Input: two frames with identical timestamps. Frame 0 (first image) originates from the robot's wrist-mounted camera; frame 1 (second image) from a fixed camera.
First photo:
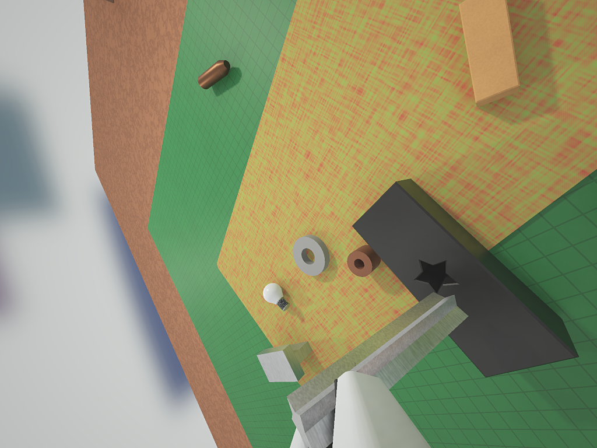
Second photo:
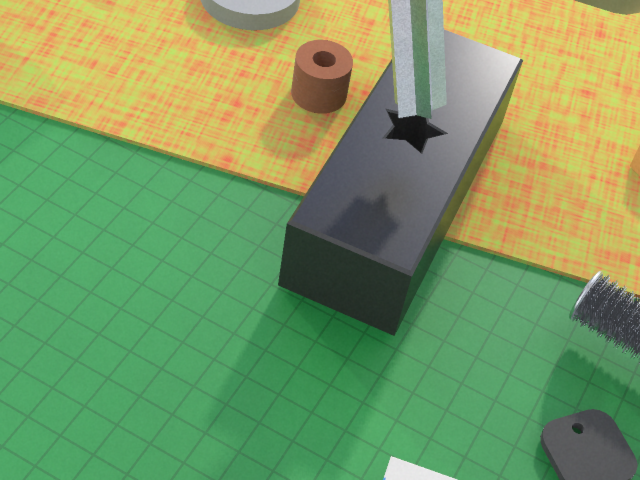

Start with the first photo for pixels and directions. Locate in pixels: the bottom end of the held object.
(447, 307)
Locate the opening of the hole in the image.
(434, 276)
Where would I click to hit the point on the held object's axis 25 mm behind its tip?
(418, 331)
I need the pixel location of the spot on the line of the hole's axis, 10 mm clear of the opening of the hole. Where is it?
(430, 282)
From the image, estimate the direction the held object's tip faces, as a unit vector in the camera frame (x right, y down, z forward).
[0.84, -0.26, 0.47]
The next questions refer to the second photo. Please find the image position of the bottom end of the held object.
(419, 107)
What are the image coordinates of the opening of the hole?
(412, 127)
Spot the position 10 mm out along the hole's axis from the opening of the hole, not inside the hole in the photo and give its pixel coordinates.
(417, 107)
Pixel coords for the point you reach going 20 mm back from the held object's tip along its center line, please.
(416, 51)
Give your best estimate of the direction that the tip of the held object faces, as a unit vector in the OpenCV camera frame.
[0.09, 0.82, 0.56]
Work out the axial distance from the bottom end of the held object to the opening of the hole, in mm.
21
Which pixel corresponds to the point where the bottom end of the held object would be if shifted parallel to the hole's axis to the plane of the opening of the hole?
(408, 150)
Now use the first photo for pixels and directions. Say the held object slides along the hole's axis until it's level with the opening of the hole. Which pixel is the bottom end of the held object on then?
(453, 289)
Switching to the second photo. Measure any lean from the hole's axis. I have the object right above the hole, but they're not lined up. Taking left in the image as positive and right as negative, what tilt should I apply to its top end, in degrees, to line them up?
-15.2°
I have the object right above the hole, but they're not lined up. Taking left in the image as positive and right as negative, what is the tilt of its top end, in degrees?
15.2°
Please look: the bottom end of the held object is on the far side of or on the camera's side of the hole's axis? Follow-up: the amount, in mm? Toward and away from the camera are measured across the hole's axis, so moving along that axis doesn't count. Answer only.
11 mm to the camera's side
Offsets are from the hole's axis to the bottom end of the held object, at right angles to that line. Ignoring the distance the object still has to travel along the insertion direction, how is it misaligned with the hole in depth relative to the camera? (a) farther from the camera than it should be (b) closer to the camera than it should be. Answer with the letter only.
b
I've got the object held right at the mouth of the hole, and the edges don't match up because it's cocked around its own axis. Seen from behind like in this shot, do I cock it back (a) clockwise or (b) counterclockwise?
a
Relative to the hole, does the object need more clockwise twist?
Yes.
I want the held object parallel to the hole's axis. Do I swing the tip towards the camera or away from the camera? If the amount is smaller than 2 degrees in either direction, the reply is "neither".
Away
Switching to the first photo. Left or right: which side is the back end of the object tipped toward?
Left
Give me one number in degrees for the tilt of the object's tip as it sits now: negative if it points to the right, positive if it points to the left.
-17.5°
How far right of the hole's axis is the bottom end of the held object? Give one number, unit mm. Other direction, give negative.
+11
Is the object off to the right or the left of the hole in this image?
The right
